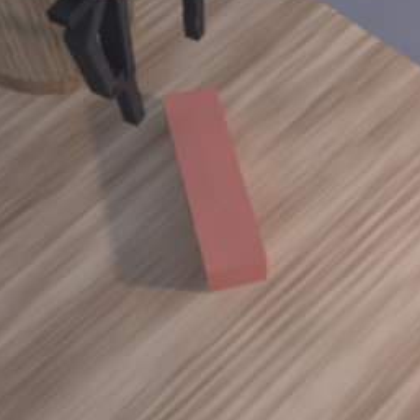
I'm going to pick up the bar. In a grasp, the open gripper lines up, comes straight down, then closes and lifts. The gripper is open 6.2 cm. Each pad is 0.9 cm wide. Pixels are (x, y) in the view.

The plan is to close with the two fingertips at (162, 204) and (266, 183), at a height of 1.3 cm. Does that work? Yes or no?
Yes
